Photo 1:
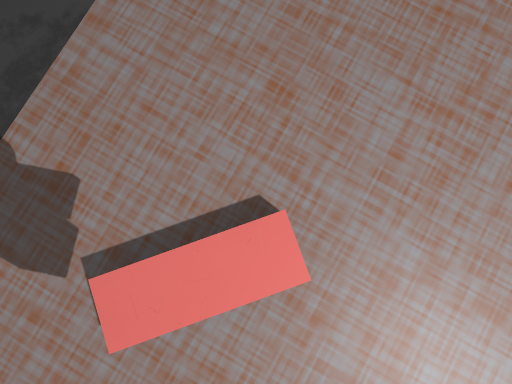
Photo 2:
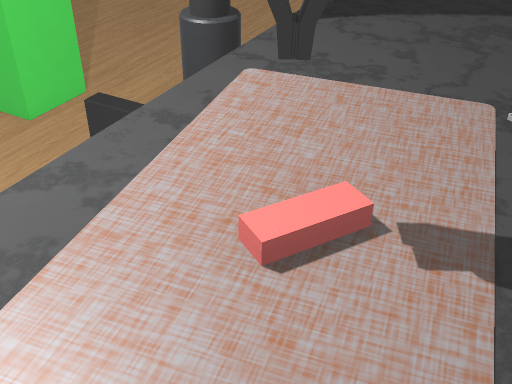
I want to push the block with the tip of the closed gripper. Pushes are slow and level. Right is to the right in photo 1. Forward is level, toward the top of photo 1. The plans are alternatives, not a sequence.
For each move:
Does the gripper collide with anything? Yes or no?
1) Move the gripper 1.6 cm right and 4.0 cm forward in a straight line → No
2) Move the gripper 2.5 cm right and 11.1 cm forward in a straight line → No
